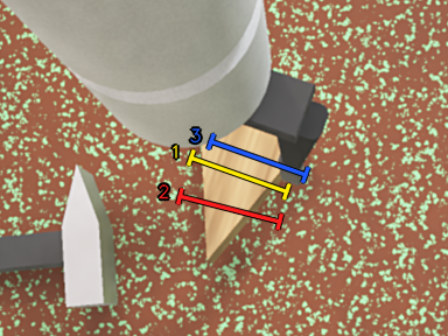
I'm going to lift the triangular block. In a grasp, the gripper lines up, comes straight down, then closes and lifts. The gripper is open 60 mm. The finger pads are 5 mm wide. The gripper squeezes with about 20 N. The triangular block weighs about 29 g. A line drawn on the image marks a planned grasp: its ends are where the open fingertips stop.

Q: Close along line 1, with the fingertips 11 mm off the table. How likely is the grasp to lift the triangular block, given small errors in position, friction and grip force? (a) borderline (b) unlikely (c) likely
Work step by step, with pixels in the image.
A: Open fingertips: (191, 157) and (286, 191)
Way in: clear.
The fingers overlap it by 7 mm from their tips.
Width at the pads: 43 mm
Once gripped, the pads press on it about 20° from head-on.
Weight: about 29 g
Center of mass: (239, 173), 2 mm horizontally from the middle of where it's gripped
The pads can hold that.
Answer: c
